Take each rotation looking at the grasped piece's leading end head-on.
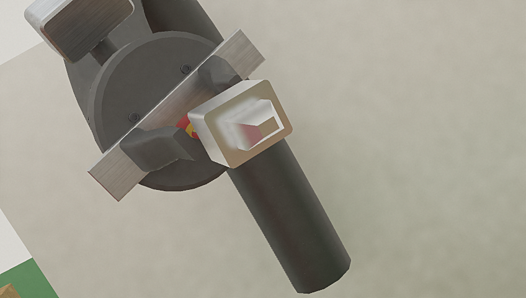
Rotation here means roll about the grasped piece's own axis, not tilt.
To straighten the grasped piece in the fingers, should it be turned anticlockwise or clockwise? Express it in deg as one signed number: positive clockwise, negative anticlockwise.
-13.6
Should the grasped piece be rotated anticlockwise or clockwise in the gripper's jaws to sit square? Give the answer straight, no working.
Anticlockwise
